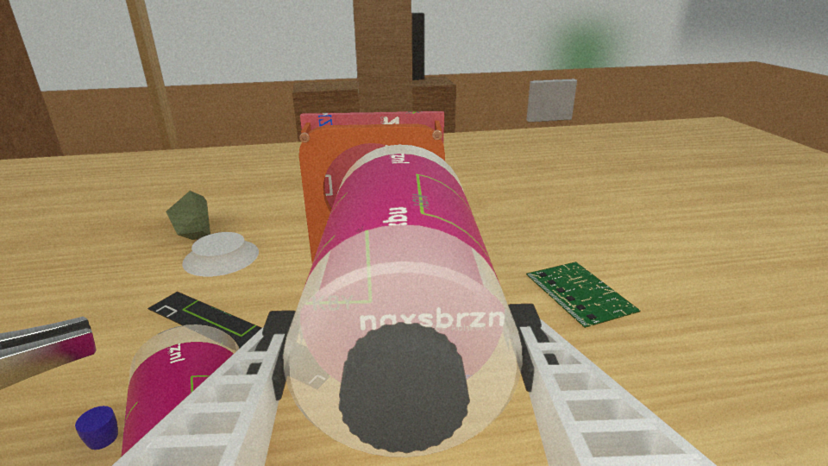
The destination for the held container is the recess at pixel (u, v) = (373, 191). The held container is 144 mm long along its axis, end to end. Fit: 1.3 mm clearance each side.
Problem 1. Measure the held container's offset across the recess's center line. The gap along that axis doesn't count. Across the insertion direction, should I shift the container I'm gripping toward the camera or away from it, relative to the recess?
I should shift it away from the camera.
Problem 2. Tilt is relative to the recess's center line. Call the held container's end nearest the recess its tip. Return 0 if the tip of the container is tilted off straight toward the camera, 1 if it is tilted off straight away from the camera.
1
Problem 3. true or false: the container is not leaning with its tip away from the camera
false
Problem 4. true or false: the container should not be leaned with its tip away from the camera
true
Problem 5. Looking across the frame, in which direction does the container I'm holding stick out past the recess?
To the right.
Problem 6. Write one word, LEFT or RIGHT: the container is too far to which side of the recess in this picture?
RIGHT
